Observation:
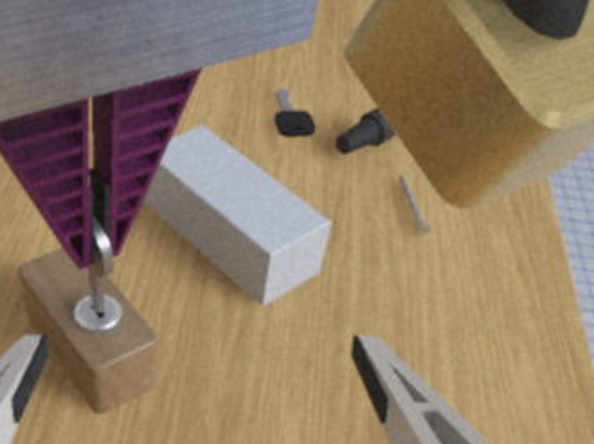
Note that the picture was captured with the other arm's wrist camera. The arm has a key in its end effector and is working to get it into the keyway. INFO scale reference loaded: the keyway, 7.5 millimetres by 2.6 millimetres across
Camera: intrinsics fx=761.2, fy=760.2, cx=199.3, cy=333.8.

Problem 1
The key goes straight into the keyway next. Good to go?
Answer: Yes. It's lined up and straight, so guide it straight in.
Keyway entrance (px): (97, 310)
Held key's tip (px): (97, 310)
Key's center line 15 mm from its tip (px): (95, 281)

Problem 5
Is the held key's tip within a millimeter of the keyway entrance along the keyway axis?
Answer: Yes
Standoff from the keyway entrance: 0.2 mm
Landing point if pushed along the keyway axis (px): (97, 310)
